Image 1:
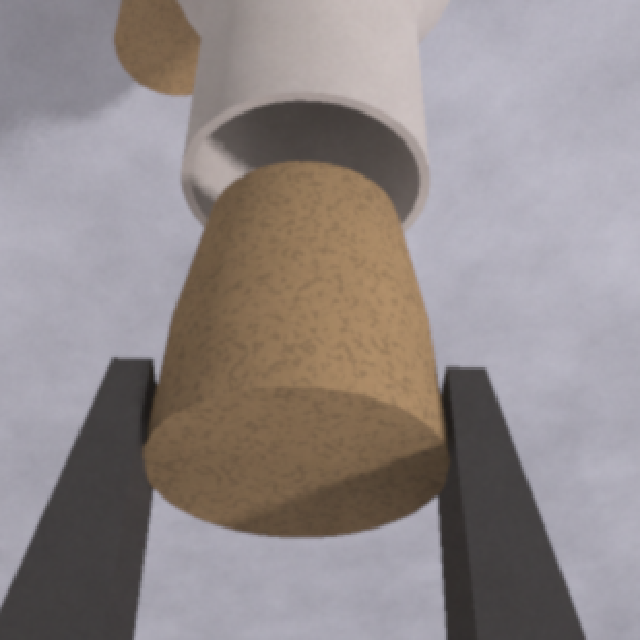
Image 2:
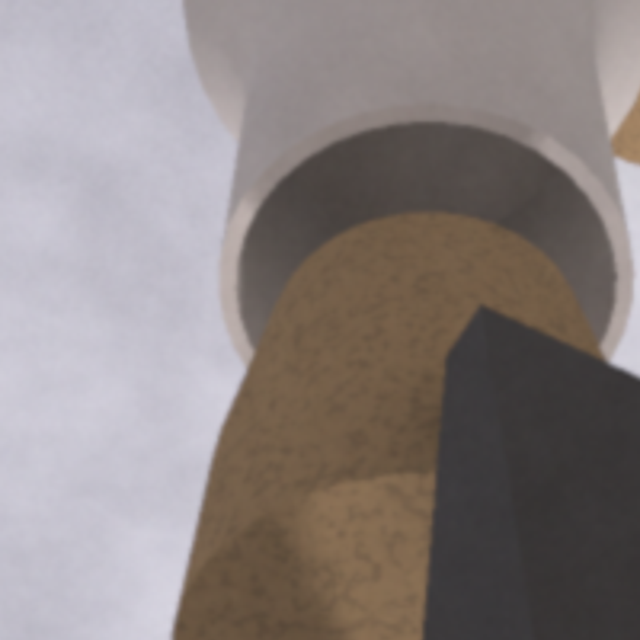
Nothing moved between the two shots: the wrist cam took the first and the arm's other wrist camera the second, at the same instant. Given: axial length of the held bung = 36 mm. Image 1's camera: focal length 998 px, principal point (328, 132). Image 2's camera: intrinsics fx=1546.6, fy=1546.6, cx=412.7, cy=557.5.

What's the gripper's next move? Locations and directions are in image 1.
It's lined up and straight, so guide it straight in.
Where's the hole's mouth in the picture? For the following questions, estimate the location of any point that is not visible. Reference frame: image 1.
(305, 185)
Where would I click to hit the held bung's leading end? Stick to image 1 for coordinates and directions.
(304, 227)
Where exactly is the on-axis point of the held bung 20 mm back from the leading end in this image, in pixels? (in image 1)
(300, 349)
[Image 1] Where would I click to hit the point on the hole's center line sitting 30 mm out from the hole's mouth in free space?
(299, 363)
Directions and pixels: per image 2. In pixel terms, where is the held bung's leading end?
(427, 350)
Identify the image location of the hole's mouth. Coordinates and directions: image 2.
(426, 296)
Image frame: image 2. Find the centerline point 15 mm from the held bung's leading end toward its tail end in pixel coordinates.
(428, 466)
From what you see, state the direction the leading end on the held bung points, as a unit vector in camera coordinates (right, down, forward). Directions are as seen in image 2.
[0.00, -0.69, 0.73]
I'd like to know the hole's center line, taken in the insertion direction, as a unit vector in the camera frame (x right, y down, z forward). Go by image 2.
[0.00, -0.69, 0.73]
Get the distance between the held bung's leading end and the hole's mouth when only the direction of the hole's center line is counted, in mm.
8.1
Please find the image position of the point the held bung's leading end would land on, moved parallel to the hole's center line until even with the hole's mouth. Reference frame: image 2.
(426, 296)
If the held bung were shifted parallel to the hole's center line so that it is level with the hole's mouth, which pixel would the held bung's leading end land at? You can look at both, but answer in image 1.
(305, 185)
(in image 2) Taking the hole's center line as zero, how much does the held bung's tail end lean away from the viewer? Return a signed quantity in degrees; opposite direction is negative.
0
